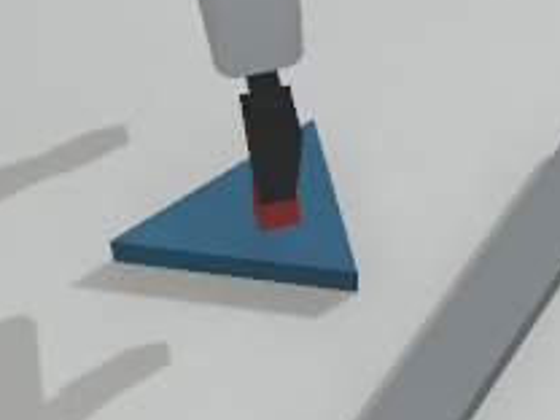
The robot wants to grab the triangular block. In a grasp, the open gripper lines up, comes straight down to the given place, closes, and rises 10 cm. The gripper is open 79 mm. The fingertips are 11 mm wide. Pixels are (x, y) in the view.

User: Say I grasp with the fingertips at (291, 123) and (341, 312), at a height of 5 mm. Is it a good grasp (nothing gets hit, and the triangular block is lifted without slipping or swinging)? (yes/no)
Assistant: yes
